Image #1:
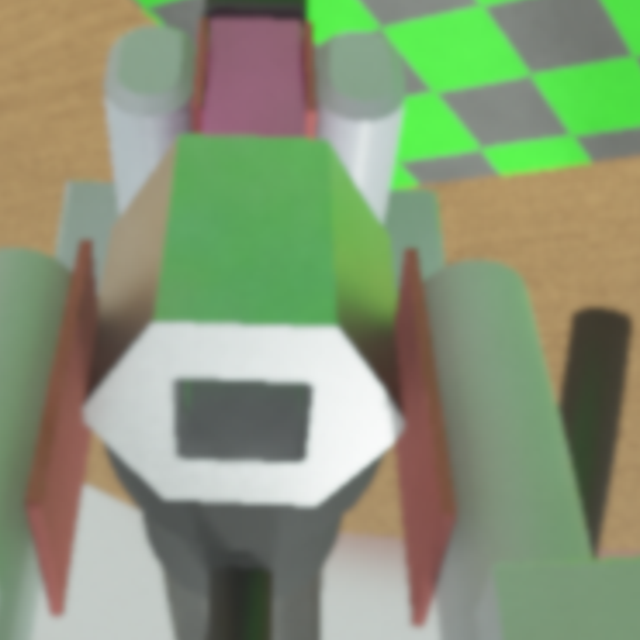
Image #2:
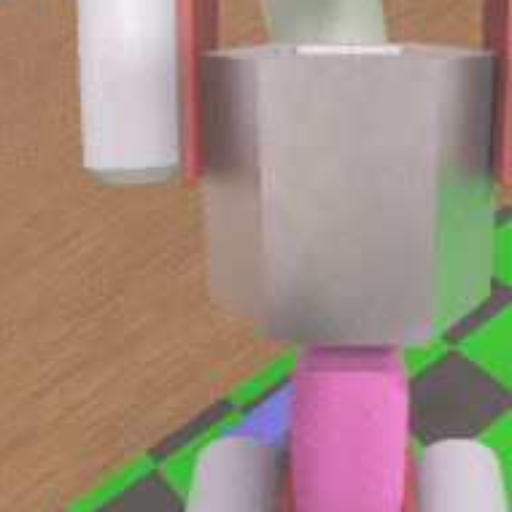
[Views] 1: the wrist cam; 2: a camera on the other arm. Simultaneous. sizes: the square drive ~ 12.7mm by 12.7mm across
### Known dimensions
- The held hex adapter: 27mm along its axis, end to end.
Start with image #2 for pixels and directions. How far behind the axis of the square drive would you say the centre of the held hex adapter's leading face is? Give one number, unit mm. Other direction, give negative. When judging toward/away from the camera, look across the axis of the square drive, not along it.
2

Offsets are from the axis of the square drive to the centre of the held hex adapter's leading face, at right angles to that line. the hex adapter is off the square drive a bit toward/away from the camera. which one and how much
away, 2 mm

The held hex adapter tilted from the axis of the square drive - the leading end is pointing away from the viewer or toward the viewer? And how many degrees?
Away, 1°

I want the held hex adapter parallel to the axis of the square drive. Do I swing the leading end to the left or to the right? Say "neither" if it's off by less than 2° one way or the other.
neither
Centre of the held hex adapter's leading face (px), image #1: [250, 231]
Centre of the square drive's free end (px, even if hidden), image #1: [251, 211]
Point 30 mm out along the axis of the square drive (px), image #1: [247, 408]
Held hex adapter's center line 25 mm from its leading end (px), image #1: [243, 405]
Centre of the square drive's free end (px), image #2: [349, 356]
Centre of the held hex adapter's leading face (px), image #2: [349, 297]
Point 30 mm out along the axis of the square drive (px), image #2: [352, 81]
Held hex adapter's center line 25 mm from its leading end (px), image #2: [349, 69]
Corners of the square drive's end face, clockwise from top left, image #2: [304, 338], [394, 339], [398, 376], [299, 375]
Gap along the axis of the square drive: 6 mm
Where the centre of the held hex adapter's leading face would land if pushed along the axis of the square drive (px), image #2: [348, 348]
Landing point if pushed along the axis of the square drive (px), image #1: [251, 196]
